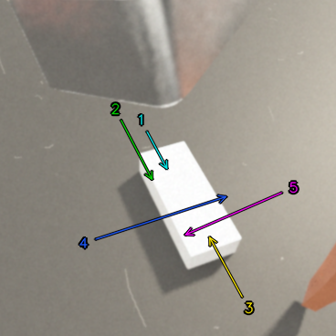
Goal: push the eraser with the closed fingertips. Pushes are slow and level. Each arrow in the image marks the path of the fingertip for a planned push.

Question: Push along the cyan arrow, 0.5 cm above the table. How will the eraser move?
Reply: It slides along with almost no turn.
